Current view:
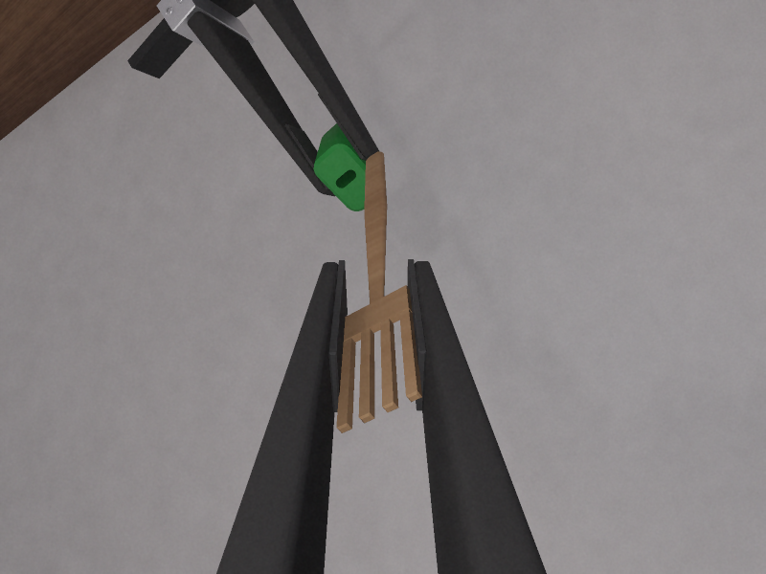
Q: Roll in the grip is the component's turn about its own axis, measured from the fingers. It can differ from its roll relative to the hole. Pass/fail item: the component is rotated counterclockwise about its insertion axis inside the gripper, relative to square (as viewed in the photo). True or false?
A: True

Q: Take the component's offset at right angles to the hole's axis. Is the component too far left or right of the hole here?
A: right

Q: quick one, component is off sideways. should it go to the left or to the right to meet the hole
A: to the left

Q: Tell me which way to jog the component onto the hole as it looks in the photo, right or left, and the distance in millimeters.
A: Left, 12 millimeters

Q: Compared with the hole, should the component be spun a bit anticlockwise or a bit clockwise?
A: anticlockwise

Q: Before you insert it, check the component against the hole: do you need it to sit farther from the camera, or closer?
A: Farther

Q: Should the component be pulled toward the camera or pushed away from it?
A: pushed

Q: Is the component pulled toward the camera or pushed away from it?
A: pulled
